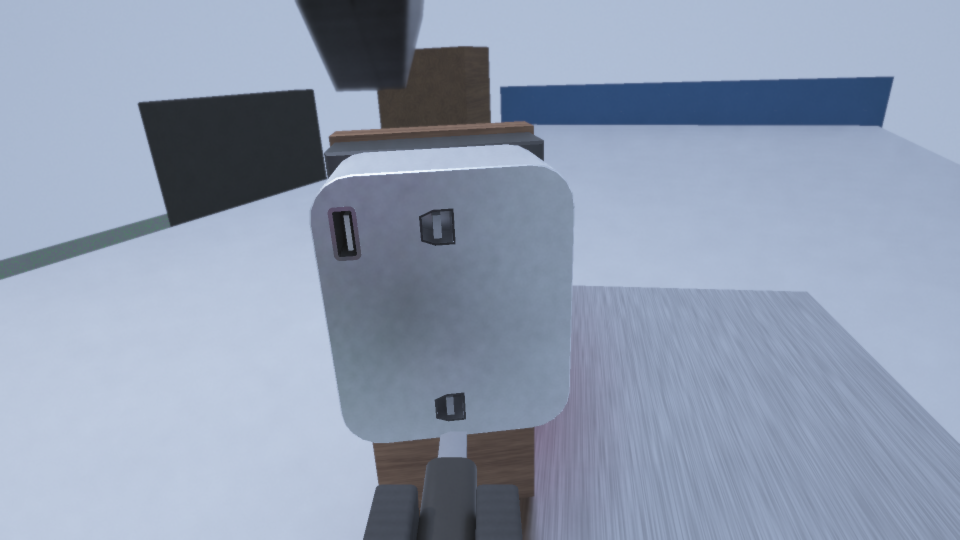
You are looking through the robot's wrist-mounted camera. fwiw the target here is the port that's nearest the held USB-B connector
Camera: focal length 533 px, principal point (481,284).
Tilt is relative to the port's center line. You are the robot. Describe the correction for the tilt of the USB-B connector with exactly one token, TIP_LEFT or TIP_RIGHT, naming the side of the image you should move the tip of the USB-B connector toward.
TIP_LEFT
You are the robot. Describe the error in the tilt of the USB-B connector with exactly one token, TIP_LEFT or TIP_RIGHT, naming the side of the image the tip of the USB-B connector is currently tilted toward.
TIP_RIGHT
